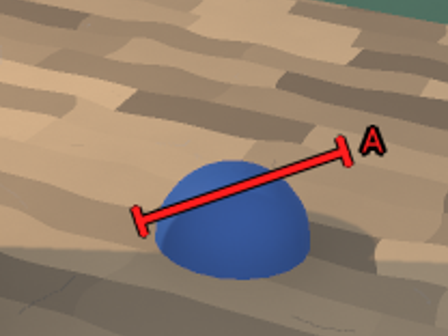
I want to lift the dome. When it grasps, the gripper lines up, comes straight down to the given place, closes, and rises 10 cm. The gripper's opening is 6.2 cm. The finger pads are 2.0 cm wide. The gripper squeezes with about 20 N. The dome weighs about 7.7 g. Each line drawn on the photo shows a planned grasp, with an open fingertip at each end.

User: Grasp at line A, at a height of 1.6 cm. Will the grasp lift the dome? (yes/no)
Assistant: no
